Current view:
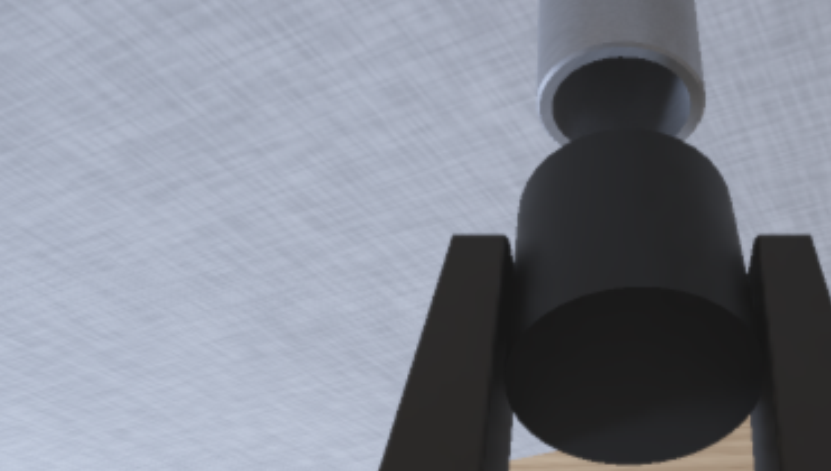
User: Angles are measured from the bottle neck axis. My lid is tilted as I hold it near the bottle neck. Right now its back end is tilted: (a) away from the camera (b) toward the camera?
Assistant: b

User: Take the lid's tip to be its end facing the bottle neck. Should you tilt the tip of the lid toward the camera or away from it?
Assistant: toward

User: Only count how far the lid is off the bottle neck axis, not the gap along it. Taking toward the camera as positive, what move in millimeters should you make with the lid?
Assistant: 4 mm
